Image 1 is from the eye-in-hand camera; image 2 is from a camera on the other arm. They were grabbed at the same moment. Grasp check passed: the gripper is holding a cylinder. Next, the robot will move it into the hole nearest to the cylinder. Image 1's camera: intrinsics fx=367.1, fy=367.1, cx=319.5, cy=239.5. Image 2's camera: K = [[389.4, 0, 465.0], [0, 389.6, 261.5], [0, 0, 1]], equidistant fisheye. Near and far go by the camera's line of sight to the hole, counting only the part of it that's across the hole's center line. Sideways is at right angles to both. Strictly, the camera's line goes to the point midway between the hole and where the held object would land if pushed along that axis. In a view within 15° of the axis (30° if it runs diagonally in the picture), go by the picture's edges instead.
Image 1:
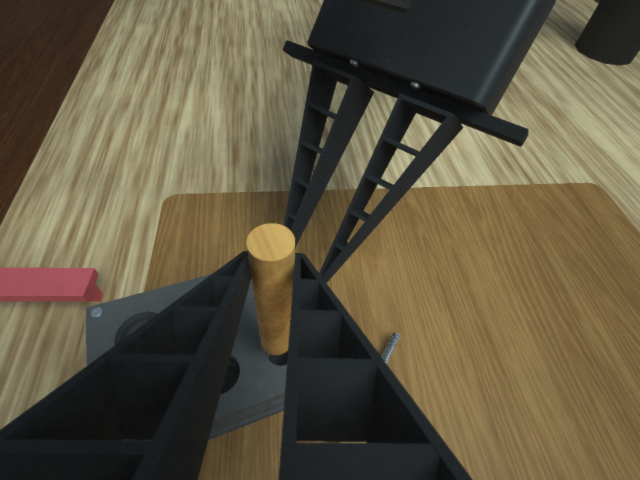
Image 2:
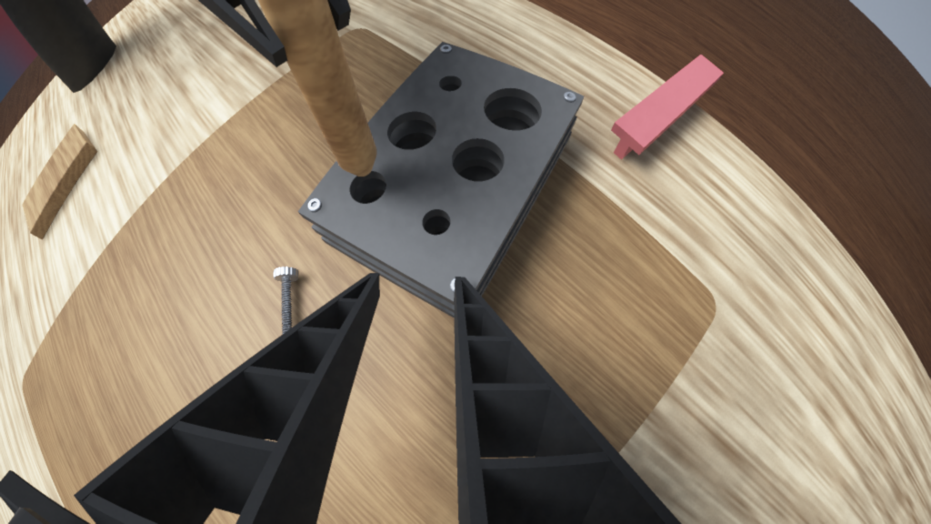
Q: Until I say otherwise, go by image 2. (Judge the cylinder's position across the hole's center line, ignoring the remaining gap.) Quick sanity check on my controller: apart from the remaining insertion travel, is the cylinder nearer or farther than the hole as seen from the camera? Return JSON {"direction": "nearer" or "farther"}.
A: {"direction": "farther"}

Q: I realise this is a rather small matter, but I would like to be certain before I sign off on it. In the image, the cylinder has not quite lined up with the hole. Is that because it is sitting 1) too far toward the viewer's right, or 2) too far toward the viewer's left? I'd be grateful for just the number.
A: 1
